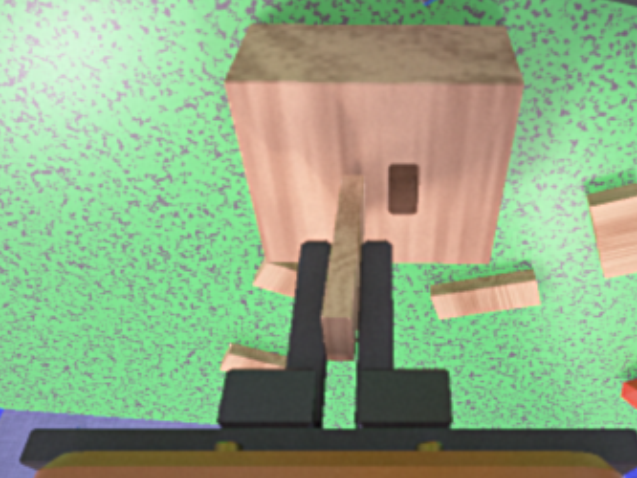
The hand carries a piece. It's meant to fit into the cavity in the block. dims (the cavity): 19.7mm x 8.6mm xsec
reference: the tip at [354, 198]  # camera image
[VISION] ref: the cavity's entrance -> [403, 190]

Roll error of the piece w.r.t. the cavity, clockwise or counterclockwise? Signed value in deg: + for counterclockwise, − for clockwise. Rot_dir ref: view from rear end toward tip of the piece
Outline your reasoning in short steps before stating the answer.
Across its tip, its midline runs from [342, 198] to [365, 198]
Matched to the cavity, that would run from [342, 198] to [365, 198]
So it's rolled about 0°
Final answer: 0
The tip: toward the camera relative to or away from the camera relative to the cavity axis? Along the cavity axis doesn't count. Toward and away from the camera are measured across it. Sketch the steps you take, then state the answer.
Tip at [354, 198], cavity at [403, 190]
Gap along the axis ≈ 2.0 mm
Pushed straight in, it lands at [354, 193]
Its miss has a component of 4.7 px away from the camera
Scale that way ≈ 2.61 px/mm
Offset = 4.7 / 2.61 = 1.8 mm
Final answer: Away
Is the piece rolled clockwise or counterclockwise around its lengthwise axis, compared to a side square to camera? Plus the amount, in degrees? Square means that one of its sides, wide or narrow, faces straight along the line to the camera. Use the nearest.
Counterclockwise, 7°
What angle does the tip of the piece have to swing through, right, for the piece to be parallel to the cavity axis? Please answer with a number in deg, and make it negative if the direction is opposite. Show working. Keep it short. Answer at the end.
Tip at [354, 198]
30 mm back along its center line: [344, 291]
If it were straight, that would be at [346, 291]
The difference has a component of 1.9 px left
At about 4.38 px/mm, that's 1.9 / 4.38 = 0.4 mm
Its rear end leans asin(0.4 / 30) = 1° that way, so its tip points right
Final answer: -1
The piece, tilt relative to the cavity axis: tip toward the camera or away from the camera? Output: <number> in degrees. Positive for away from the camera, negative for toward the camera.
0
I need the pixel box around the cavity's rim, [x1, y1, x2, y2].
[387, 163, 420, 215]
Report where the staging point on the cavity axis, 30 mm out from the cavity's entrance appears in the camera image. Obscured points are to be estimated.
[404, 281]
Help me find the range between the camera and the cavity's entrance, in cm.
14.6 cm
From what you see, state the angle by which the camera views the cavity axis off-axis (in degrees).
44°
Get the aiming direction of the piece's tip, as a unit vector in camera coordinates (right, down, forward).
[0.03, -0.64, 0.77]
